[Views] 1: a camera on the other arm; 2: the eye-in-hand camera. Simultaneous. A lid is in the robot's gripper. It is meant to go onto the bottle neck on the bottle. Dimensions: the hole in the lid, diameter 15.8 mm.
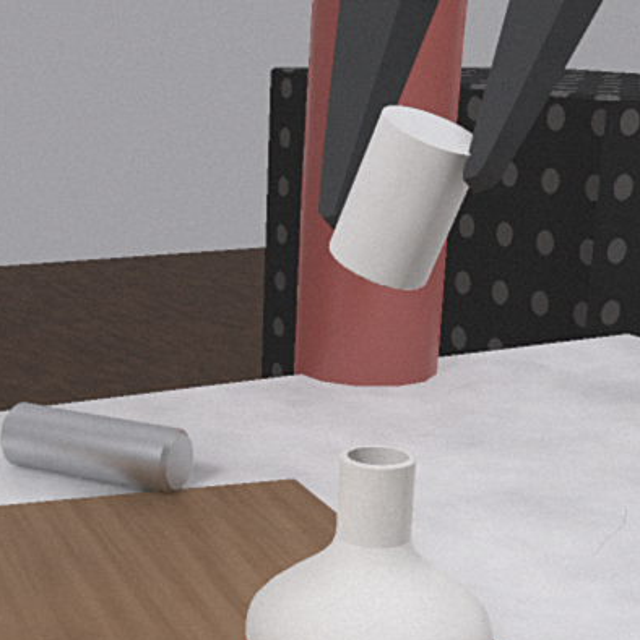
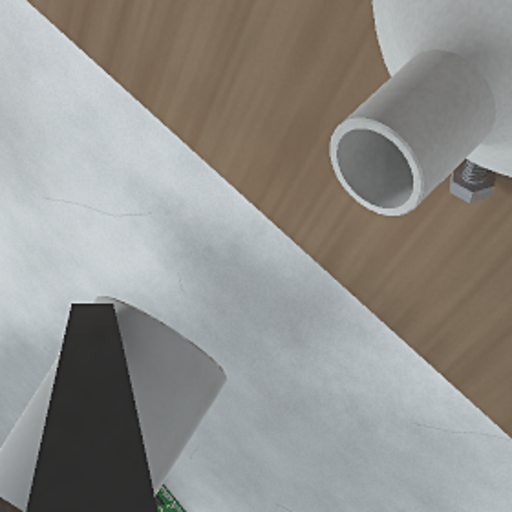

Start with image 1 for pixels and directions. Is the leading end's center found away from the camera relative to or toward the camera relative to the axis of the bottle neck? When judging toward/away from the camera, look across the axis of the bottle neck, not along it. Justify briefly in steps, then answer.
Image 1: leading end at [377, 264], bottle neck at [378, 455]
Image 2: leading end at [162, 338], bottle neck at [374, 169]
Let g be the gap along the axis, d the offset away from image 1's camera, and s the offset to the right in image 1
s ≈ -2.1 mm
In image 1 it looks 35.9 mm out along the axis: 0.96 g + 0.3 d = 35.9
In image 2 it looks 31.5 mm out along the axis: 0.77 g - 0.6 d + 0.19 s = 31.5
Solving: g = 38.5 mm, d = -3.7 mm
Answer: toward

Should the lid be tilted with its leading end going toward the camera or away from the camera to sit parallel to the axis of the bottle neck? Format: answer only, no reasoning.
toward

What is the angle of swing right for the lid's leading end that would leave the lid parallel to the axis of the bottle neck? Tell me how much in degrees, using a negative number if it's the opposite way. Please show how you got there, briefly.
Leading end at [377, 264]
20 mm back along its center line: [418, 167]
If it were straight, that would be at [383, 155]
The difference has a component of 35.4 px right
At about 5.55 px/mm, that's 35.4 / 5.55 = 6.4 mm
Its back end leans asin(6.4 / 20) = 19° that way, so its leading end points left
Answer: 19

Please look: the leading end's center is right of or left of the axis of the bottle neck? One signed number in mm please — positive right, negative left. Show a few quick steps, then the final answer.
Leading end at [377, 264], bottle neck at [378, 455]
Gap along the axis ≈ 38.6 mm
Pushed straight on, it lands at [367, 460]
Its miss has a component of 10.7 px left
Scale that way ≈ 5.14 px/mm
Offset = 10.7 / 5.14 = 2.1 mm
Answer: -2.1
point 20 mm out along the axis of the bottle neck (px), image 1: [383, 357]
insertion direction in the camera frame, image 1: [-0.02, 0.96, 0.29]
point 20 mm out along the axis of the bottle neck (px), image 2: [280, 259]
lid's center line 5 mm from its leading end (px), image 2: [140, 372]
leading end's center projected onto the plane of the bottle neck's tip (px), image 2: [350, 161]
